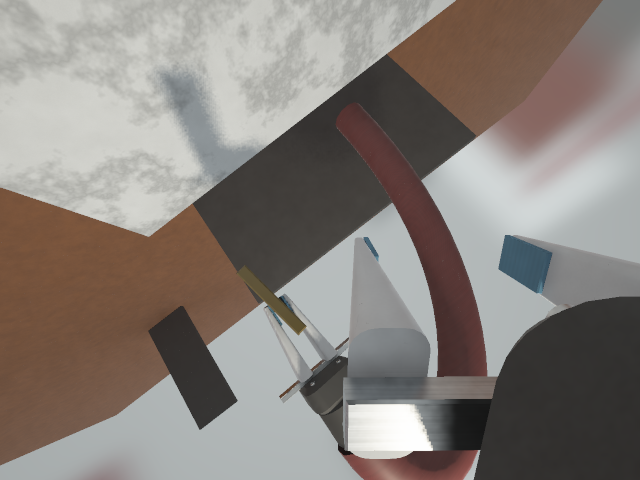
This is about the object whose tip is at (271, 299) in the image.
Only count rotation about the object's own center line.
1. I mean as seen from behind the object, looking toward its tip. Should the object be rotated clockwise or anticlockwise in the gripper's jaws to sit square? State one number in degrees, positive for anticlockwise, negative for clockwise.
+11

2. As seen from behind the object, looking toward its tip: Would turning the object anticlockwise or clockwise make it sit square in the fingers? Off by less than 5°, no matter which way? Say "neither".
Anticlockwise
